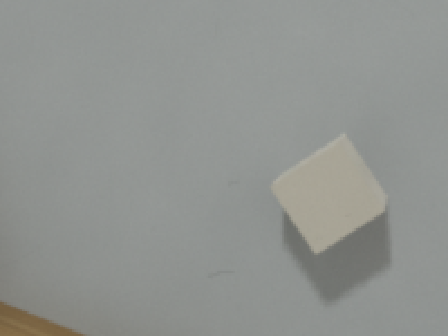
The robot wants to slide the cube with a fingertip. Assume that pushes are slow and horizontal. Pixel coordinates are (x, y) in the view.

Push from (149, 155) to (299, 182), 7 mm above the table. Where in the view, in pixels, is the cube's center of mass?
(330, 192)

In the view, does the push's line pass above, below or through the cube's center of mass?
Through it

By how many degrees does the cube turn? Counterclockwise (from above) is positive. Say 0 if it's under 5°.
0
